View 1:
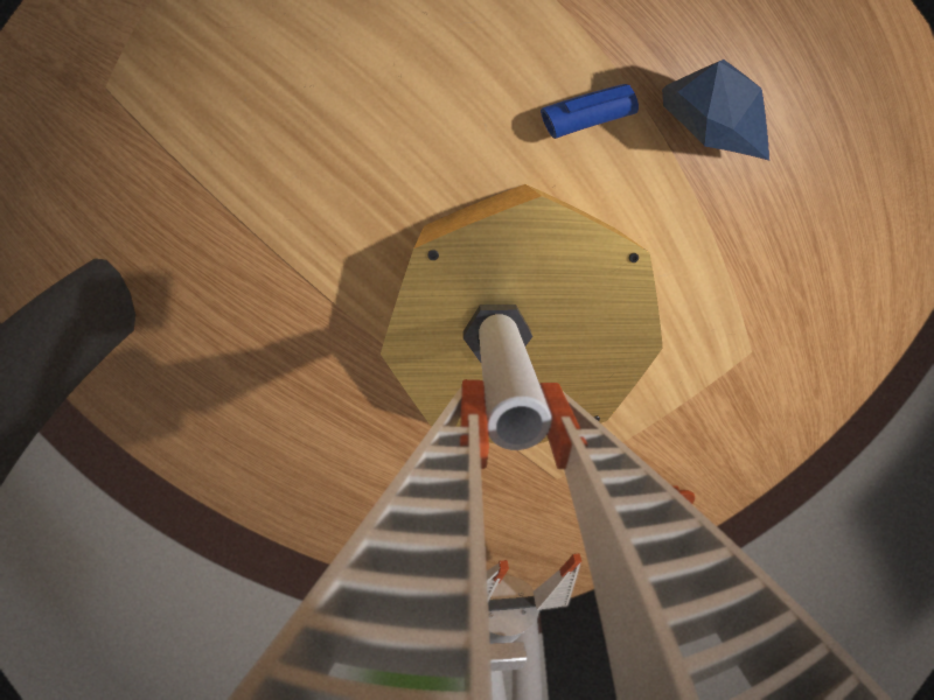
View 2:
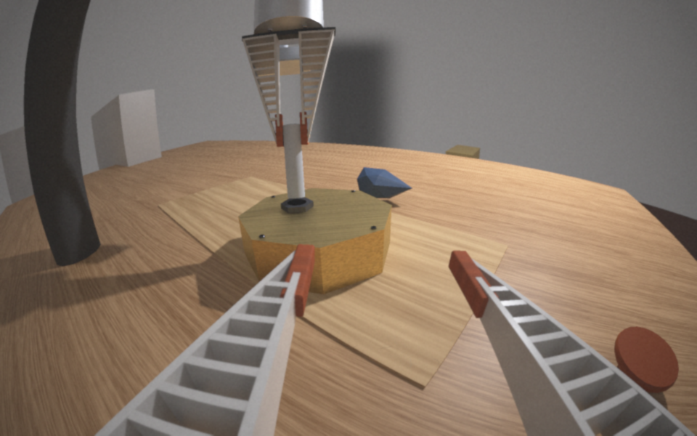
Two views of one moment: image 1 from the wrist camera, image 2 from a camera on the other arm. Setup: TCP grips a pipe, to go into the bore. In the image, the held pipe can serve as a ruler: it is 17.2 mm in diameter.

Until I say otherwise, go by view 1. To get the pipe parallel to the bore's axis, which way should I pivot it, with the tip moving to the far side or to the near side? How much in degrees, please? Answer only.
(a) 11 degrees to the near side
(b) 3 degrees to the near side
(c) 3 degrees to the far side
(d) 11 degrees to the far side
a
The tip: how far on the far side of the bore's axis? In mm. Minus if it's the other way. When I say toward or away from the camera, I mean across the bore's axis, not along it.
-5
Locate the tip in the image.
(498, 332)
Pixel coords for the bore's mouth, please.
(498, 337)
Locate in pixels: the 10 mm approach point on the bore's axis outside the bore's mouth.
(500, 349)
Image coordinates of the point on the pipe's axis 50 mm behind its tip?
(510, 387)
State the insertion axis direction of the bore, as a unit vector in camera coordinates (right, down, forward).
[-0.01, -0.56, 0.83]
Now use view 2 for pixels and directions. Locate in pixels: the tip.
(296, 197)
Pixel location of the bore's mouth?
(296, 202)
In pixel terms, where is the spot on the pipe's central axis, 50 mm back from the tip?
(292, 146)
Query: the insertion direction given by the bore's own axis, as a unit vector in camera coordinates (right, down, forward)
[0.02, 0.92, 0.40]
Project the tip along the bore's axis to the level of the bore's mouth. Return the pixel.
(296, 200)
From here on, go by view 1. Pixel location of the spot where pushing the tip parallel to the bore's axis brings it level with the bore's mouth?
(497, 328)
